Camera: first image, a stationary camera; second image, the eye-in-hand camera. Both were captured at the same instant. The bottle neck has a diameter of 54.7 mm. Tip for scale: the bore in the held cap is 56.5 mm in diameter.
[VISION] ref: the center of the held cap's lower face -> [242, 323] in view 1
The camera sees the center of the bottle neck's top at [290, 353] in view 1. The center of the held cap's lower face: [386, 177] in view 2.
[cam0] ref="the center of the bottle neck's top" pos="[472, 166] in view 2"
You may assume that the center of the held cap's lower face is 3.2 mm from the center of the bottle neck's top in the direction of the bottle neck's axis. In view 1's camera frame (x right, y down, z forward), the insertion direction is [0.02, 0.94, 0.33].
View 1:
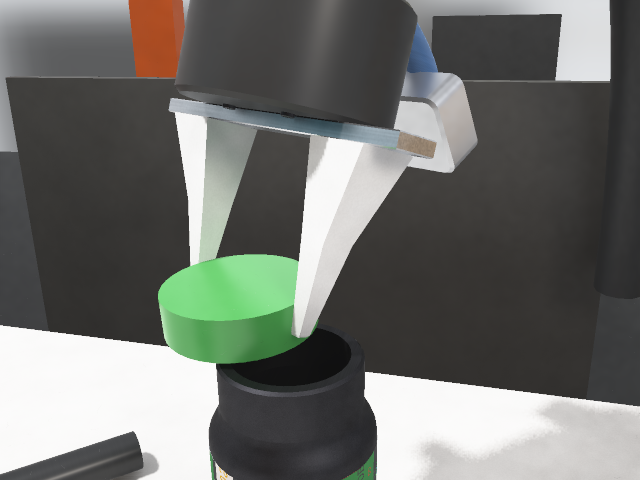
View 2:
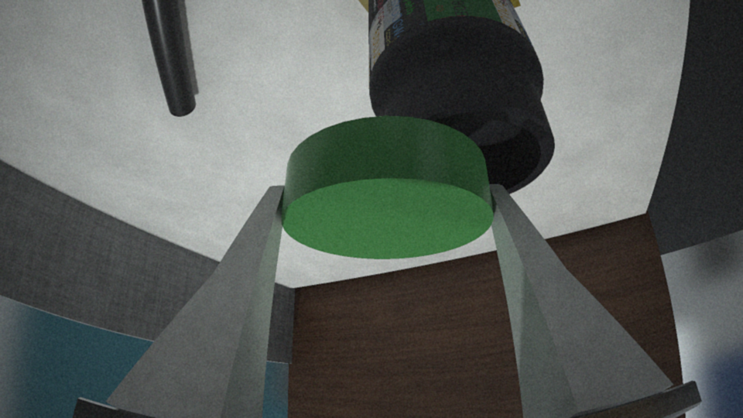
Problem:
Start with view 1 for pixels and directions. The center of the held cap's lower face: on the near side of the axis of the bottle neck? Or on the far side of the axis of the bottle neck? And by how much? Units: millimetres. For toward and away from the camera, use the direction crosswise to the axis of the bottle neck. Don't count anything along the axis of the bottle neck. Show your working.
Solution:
View 1: leading end at [242, 323], bottle neck at [290, 353]
View 2: leading end at [386, 177], bottle neck at [472, 166]
Let g be the gap along the axis, d the offset away from view 1's camera, and s the offset to the right in view 1
s ≈ -17.7 mm
In view 1 it looks 12.4 mm out along the axis: 0.87 g + 0.48 d + 0.02 s = 12.4
In view 2 it looks -1.3 mm out along the axis: 0.85 g - 0.45 d - 0.29 s = -1.3
Solving: g = 3.3 mm, d = 20.6 mm
Final answer: Far side, 20.6 mm

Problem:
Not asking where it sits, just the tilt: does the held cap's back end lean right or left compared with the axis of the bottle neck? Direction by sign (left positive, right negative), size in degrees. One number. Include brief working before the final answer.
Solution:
Leading end at [242, 323]
10 mm back along its center line: [239, 300]
If it were straight, that would be at [240, 300]
The difference has a component of 1.1 px left
At about 2.6 px/mm, that's 1.1 / 2.6 = 0.4 mm
Its back end leans asin(0.4 / 10) = 2° that way, so its leading end points right
Final answer: 2

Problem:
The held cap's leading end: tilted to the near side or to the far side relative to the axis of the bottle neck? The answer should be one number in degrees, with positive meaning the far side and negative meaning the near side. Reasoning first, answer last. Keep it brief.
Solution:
If it were straight, the held cap would be seen about 64° from end-on
It's seen about 63° from end-on
Its back end leans 64 - 63 = 1° to the near side, so its leading end points to the far side
Final answer: 1

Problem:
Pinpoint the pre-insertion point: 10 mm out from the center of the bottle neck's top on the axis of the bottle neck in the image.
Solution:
[289, 328]

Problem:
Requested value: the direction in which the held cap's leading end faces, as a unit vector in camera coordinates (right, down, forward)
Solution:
[0.06, 0.93, 0.35]

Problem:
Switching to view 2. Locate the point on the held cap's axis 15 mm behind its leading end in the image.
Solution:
[387, 222]

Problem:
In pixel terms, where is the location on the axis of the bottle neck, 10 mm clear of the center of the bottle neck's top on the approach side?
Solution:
[477, 194]

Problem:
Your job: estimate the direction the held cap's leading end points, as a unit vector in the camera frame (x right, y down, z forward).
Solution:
[0.00, -0.91, 0.41]

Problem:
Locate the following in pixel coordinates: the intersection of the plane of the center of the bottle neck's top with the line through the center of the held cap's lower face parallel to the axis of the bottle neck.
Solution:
[386, 168]

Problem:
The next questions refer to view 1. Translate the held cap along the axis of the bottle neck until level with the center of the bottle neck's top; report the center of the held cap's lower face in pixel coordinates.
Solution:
[242, 330]
